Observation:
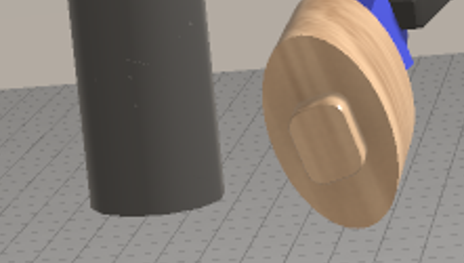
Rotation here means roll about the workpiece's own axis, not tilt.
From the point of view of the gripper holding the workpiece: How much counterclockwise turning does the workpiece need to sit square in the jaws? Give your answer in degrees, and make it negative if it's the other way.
+16
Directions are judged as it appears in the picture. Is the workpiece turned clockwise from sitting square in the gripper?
no
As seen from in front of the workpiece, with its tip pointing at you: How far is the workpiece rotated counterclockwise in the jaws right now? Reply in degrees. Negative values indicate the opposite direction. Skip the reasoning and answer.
+16
